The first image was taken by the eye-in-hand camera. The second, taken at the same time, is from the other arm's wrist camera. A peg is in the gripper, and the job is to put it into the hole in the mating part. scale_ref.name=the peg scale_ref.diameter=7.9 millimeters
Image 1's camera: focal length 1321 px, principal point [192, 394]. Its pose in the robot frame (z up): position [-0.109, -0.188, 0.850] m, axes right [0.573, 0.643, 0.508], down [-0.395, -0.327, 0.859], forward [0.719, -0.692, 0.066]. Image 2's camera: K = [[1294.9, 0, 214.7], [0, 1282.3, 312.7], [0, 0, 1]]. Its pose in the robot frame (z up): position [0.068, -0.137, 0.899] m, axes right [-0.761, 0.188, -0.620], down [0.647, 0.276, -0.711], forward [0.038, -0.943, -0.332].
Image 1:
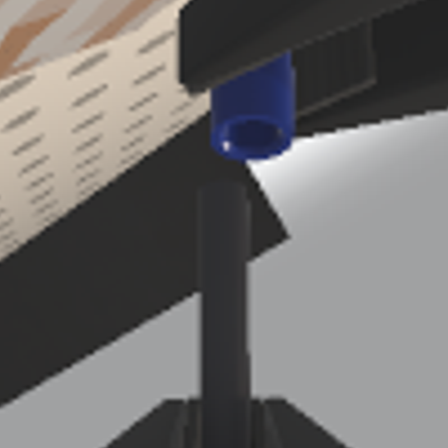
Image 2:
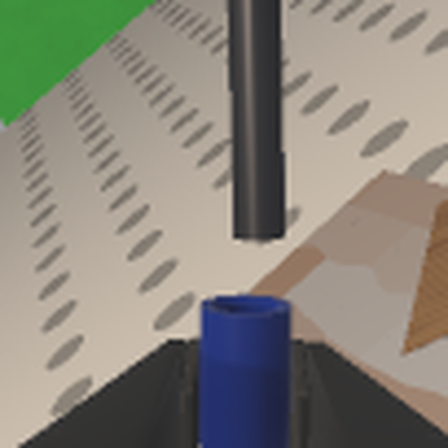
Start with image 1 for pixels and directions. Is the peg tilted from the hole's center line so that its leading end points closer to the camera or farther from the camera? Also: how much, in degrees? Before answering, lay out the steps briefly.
Leading end at [223, 192]
30 mm back along its center line: [224, 360]
If it were straight, that would be at [224, 357]
The difference has a component of 3.1 px farther from the camera
At about 2.56 px/mm, that's 3.1 / 2.56 = 1.2 mm
Its tail end leans asin(1.2 / 30) = 2° that way, so its leading end points closer to the camera
So: Closer, 2°
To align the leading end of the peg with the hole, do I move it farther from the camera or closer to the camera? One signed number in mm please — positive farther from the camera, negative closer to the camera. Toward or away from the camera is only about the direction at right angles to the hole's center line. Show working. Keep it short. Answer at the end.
Image 1: leading end at [223, 192], hole at [251, 138]
Image 2: leading end at [259, 236], hole at [246, 304]
Let g be the gap along the axis, d the offset away from image 1's camera, and s the offset to the right in image 1
s ≈ -4.8 mm
In image 1 it looks 8.6 mm out along the axis: 0.84 g + 0.55 d + 0.01 s = 8.6
In image 2 it looks 2.0 mm across the axis (right is positive): -0.81 d - 0.58 s = 2.0
Solving: g = 9.7 mm, d = 1.0 mm
So: -1.0
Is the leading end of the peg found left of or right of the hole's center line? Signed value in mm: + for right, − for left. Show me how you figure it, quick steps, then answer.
Leading end at [223, 192], hole at [251, 138]
Gap along the axis ≈ 9.6 mm
Pushed straight in, it lands at [222, 142]
Its miss has a component of 29.1 px left
Scale that way ≈ 6.01 px/mm
Offset = 29.1 / 6.01 = 4.8 mm
So: -4.8
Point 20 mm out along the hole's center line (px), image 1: [253, 244]
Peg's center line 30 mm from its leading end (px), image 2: [255, 36]
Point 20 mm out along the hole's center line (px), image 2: [247, 173]
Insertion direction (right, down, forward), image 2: [0.00, 0.97, 0.24]
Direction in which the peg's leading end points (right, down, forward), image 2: [0.03, 0.98, 0.21]
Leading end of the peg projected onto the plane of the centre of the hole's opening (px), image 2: [259, 298]
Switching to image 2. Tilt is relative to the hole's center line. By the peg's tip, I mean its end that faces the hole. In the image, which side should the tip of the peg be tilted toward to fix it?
Left
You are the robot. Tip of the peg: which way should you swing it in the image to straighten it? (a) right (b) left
b
